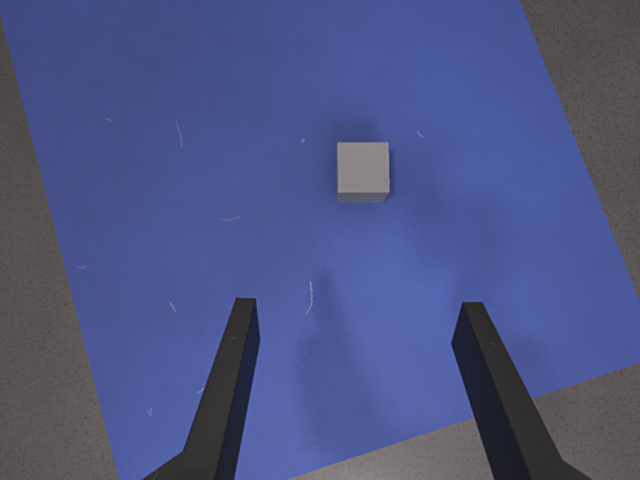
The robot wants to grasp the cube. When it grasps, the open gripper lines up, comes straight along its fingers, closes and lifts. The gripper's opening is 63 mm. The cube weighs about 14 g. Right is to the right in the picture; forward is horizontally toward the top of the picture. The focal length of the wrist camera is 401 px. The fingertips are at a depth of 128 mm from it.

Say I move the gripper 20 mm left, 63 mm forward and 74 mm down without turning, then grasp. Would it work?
No.

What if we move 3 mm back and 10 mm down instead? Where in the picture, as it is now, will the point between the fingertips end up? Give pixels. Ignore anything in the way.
(354, 328)

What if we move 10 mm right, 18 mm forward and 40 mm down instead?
(372, 269)
